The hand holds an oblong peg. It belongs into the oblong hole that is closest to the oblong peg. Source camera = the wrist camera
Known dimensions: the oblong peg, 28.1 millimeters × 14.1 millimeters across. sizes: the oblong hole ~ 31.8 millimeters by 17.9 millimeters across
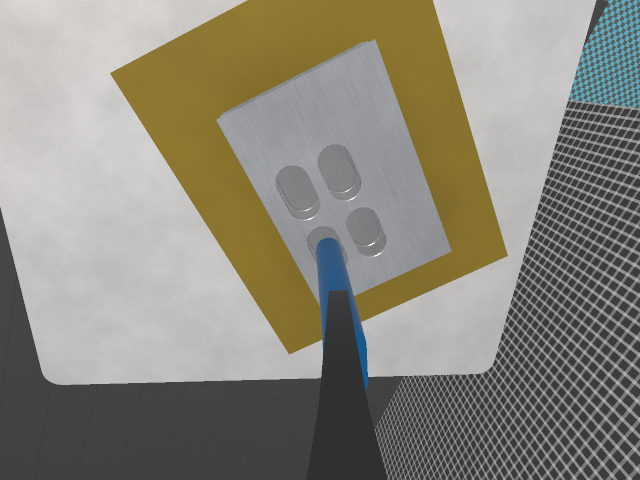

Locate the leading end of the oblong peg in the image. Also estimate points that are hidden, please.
[329, 261]
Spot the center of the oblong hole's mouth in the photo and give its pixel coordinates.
[327, 251]
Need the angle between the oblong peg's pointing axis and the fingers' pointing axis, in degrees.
11 deg
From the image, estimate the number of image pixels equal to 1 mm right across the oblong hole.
1.7
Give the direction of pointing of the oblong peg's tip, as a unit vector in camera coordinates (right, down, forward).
[-0.03, -0.28, 0.96]
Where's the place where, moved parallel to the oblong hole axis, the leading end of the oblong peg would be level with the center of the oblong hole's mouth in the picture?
[327, 255]
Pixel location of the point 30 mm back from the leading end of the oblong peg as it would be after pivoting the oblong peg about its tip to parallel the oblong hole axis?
[337, 287]
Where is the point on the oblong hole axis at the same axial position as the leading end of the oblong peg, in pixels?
[329, 256]
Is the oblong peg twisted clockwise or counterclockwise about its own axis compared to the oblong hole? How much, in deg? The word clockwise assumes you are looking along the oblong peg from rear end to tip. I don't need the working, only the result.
clockwise, 21 deg
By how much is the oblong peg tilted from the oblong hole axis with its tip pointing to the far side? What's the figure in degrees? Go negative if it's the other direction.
+8
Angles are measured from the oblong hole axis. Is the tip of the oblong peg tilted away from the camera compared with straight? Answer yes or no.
yes
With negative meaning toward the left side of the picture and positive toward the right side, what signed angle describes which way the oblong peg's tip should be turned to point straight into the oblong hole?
-2°
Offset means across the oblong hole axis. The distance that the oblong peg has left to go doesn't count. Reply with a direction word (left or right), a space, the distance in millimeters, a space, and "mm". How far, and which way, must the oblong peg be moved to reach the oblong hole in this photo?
right 0.9 mm
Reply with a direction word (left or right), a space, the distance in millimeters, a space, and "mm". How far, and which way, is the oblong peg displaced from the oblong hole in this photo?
left 0.9 mm
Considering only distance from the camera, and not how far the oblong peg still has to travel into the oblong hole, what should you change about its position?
Move it closer to the camera
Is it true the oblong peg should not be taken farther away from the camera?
Yes
